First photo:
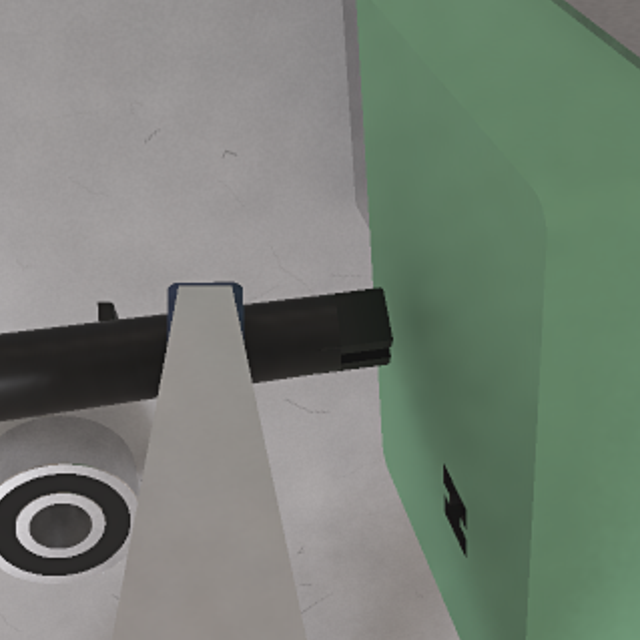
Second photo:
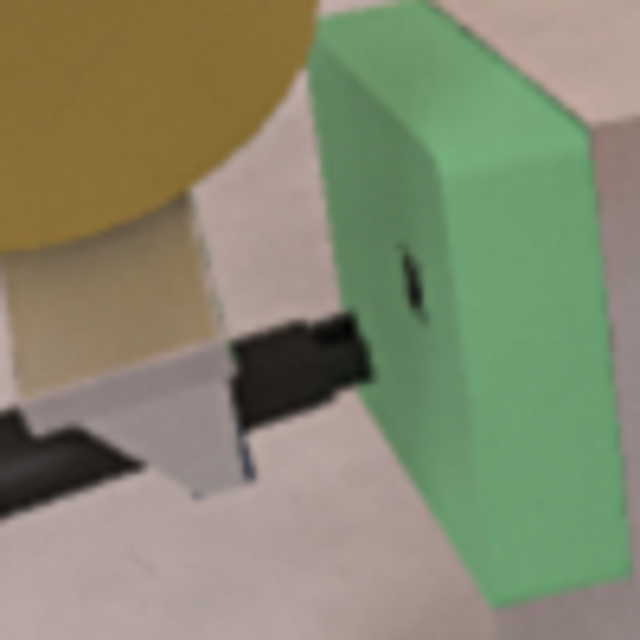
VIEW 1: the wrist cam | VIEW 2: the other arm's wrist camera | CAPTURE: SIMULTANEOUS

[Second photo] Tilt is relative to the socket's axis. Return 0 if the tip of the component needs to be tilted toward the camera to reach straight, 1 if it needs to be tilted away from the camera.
1
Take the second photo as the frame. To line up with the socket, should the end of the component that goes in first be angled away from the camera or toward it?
away
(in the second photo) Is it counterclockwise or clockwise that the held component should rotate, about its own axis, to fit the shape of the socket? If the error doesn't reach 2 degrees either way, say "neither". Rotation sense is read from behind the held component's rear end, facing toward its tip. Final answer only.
counterclockwise
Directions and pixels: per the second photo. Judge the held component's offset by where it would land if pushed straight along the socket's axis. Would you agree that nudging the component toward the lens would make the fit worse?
No
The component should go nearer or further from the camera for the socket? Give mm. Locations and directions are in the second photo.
Nearer, 22.6 mm.
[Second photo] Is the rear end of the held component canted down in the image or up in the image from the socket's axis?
down
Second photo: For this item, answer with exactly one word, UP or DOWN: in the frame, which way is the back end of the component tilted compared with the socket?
DOWN
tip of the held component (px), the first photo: (386, 326)
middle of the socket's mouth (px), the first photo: (454, 510)
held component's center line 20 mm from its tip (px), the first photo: (222, 348)
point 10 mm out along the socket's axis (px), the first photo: (374, 528)
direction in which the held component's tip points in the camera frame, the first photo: [0.99, -0.13, -0.02]
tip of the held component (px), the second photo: (364, 345)
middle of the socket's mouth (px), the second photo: (413, 285)
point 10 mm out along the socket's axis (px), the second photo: (332, 302)
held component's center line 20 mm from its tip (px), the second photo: (217, 392)
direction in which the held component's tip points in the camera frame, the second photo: [0.94, -0.32, 0.12]
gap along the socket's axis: 3.6 mm
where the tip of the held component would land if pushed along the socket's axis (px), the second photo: (391, 339)
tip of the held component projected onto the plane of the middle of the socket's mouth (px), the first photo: (415, 320)
